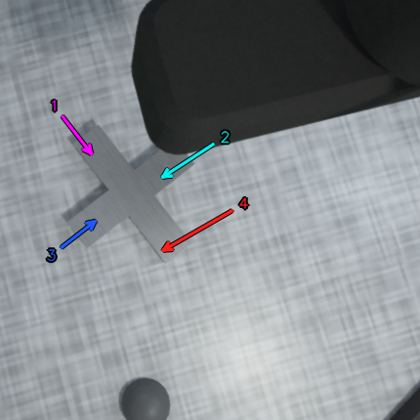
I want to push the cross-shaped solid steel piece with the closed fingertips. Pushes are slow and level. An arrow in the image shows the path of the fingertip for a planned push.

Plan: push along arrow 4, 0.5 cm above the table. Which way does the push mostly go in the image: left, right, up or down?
left

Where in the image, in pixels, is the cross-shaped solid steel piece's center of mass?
(131, 193)

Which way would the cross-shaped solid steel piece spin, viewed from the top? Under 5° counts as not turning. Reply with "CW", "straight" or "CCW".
CW
